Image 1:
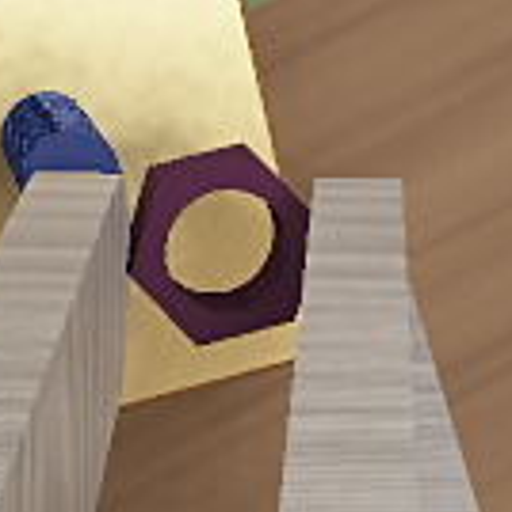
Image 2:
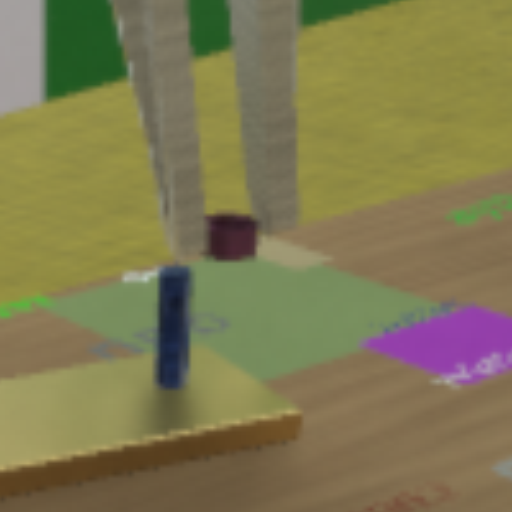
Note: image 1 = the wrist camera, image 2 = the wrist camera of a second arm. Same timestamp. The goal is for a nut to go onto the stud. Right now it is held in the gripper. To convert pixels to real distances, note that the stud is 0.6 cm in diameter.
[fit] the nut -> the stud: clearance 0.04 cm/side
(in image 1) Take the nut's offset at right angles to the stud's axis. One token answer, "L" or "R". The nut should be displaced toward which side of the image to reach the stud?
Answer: L

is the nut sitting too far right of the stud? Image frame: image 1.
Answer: yes

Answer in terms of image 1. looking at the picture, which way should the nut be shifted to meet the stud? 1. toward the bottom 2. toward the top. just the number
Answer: 2

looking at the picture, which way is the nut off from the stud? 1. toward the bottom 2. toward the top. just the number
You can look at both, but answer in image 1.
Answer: 1
